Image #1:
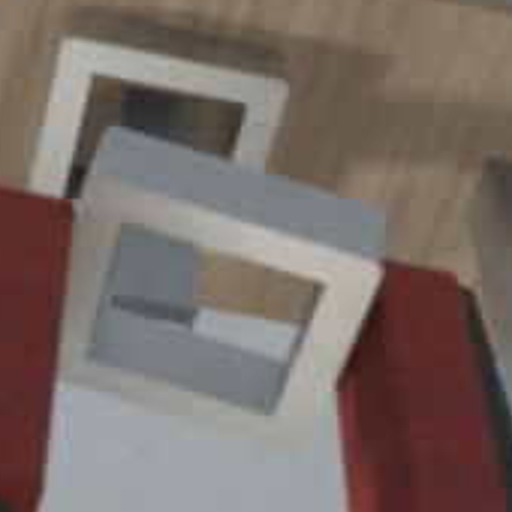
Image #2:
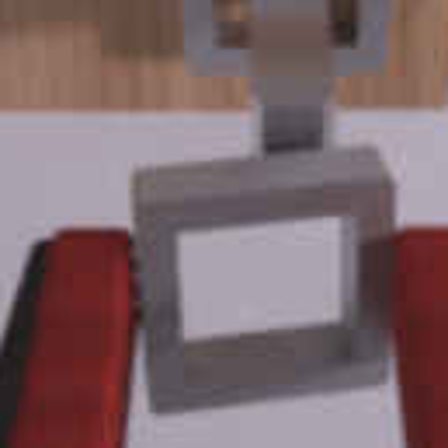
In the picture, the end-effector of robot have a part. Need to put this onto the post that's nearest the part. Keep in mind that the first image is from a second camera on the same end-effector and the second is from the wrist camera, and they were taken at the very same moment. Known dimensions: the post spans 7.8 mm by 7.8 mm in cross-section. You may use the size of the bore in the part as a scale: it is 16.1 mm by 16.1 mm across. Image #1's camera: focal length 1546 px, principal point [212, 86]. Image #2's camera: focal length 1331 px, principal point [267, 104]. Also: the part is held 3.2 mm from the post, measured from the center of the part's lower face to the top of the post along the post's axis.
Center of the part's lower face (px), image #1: [216, 267]
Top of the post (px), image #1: [144, 343]
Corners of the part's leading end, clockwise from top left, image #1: [107, 120], [393, 209], [313, 399], [57, 319]
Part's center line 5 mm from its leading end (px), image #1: [204, 310]
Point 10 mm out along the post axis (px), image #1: [141, 427]
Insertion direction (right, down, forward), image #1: [-0.01, -0.55, 0.84]
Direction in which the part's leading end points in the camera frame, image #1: [0.19, -0.58, 0.79]
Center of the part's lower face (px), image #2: [257, 261]
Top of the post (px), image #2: [292, 132]
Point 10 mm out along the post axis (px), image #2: [295, 199]
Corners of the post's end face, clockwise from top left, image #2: [261, 106], [324, 106], [323, 158], [261, 158]
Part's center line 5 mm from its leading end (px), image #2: [267, 291]
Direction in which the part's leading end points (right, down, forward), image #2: [-0.18, -0.45, 0.88]
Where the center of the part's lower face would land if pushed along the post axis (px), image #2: [257, 239]
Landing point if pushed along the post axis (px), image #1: [215, 242]
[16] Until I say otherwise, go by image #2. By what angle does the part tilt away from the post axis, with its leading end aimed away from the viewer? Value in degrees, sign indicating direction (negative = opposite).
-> 6
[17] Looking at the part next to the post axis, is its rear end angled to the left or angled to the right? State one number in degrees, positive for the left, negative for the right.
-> -10
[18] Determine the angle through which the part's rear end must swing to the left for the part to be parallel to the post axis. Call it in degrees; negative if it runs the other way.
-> 10
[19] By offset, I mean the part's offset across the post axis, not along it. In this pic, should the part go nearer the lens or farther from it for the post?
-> Nearer
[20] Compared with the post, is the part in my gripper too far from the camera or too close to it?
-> It's too far from the camera.
